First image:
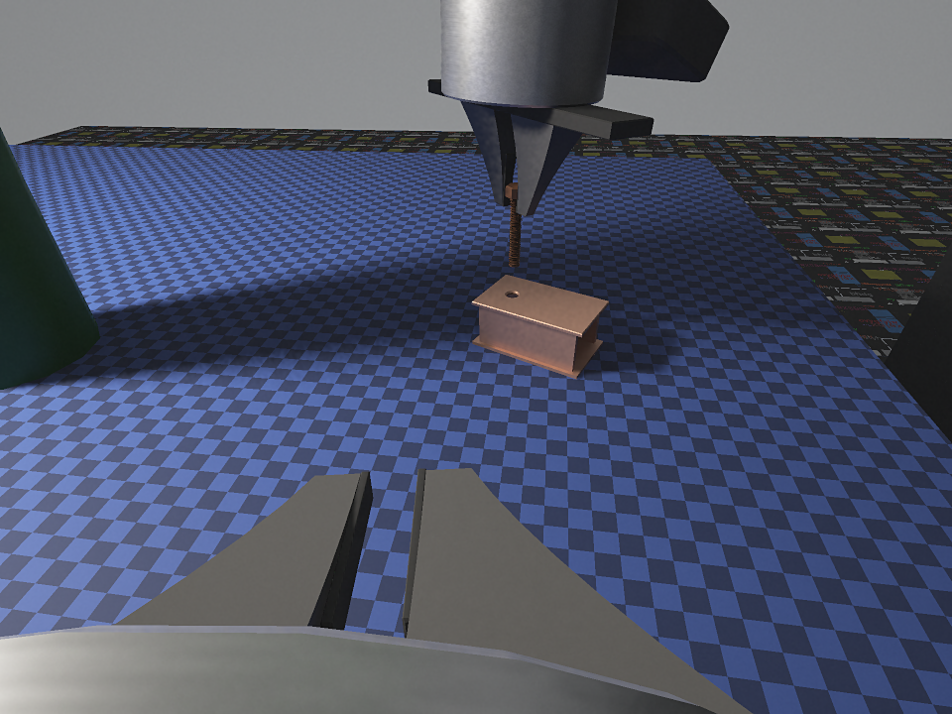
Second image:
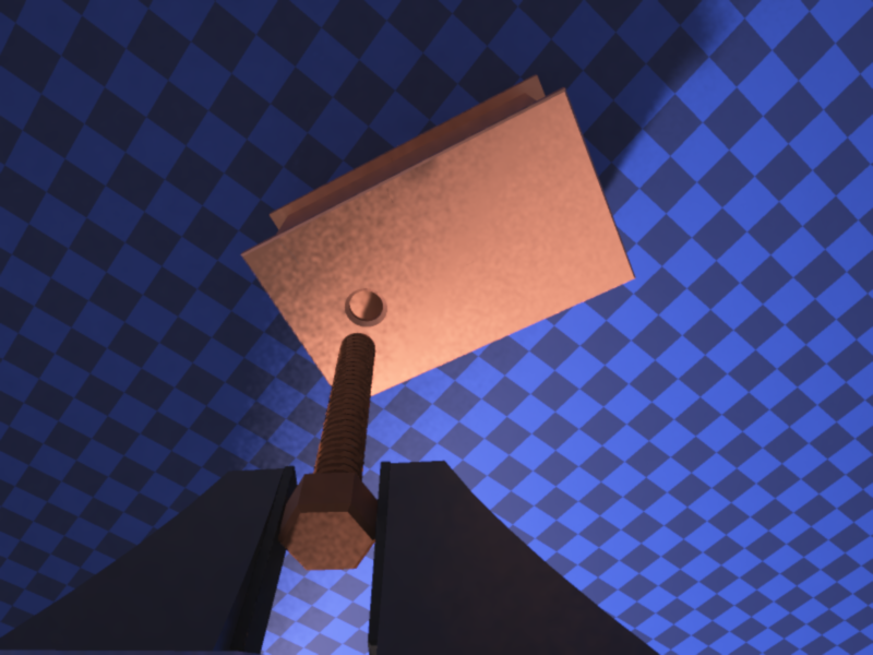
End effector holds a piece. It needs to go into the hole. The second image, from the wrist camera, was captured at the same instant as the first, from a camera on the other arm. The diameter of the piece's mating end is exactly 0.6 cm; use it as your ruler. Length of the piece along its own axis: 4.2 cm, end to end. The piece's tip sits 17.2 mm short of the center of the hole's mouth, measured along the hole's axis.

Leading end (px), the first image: (514, 265)
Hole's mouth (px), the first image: (512, 294)
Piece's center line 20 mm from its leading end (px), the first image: (515, 229)
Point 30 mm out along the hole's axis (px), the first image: (513, 242)
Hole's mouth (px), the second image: (366, 308)
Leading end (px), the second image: (358, 347)
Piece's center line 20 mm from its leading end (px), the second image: (347, 417)
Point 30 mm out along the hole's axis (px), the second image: (352, 393)
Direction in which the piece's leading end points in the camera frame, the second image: [-0.04, -0.45, 0.89]
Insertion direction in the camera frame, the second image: [-0.04, -0.45, 0.89]
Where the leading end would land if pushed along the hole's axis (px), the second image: (365, 304)
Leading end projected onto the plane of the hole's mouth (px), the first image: (513, 293)
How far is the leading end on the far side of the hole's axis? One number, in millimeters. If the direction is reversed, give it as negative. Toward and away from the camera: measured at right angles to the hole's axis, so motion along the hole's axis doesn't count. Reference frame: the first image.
0.6
